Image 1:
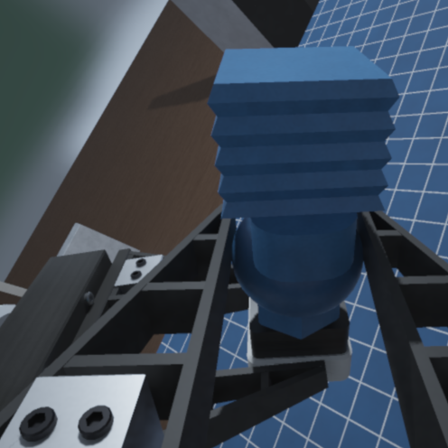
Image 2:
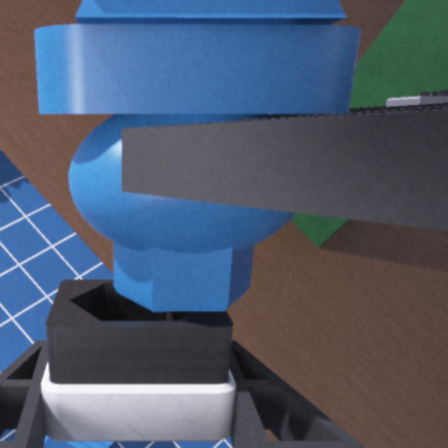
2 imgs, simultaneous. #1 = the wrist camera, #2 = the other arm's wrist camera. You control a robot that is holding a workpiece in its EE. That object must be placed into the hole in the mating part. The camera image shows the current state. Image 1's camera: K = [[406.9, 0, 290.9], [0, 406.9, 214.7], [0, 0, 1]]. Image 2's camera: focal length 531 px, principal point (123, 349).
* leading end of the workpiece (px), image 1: (297, 306)
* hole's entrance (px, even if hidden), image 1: (296, 291)
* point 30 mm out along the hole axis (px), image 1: (295, 215)
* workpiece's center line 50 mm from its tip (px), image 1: (296, 160)
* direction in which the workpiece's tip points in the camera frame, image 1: [0.01, 0.85, 0.53]
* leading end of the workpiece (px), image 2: (181, 292)
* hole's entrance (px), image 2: (137, 300)
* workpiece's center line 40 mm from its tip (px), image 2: (192, 72)
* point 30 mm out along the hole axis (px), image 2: (139, 144)
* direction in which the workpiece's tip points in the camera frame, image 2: [0.00, 0.92, 0.40]
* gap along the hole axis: 1.8 mm
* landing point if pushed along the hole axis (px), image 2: (181, 300)
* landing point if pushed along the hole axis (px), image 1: (297, 310)
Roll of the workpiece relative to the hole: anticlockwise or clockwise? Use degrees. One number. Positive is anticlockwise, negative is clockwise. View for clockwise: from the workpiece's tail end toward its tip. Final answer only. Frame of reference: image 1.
1
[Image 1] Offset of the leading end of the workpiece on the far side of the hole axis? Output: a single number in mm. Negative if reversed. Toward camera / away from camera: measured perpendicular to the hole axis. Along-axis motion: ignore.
-9.1
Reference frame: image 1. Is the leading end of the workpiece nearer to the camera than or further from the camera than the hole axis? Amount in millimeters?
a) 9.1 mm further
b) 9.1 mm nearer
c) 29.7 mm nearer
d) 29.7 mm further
b
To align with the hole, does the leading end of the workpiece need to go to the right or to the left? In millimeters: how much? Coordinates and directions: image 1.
left, 0.3 mm
